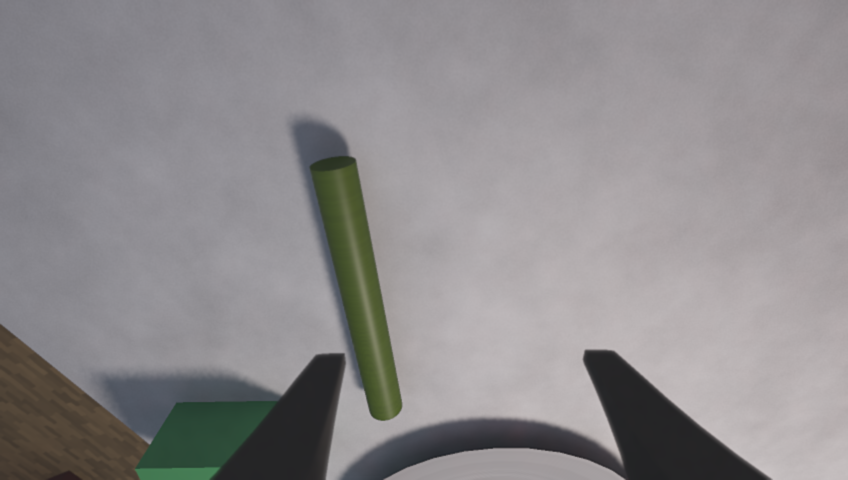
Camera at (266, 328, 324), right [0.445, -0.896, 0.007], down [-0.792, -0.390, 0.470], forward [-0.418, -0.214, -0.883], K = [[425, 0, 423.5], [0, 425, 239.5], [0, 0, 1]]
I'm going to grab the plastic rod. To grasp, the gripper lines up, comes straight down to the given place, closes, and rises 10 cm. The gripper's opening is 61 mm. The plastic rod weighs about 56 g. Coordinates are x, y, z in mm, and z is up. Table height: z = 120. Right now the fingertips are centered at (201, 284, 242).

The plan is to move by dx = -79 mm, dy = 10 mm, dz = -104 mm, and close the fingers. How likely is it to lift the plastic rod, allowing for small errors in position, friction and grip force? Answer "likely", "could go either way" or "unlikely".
could go either way

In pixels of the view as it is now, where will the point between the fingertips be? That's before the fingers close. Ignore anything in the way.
(360, 313)

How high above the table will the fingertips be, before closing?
18 mm

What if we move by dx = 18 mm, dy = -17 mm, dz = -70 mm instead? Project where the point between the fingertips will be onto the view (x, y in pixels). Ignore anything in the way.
(508, 212)

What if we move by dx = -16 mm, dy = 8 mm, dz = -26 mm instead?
(410, 325)

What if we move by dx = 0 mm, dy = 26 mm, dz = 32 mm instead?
(354, 435)

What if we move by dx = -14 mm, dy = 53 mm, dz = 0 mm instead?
(246, 324)

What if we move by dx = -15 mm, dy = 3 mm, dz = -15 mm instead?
(428, 350)

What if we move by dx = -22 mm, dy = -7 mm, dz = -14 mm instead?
(446, 378)
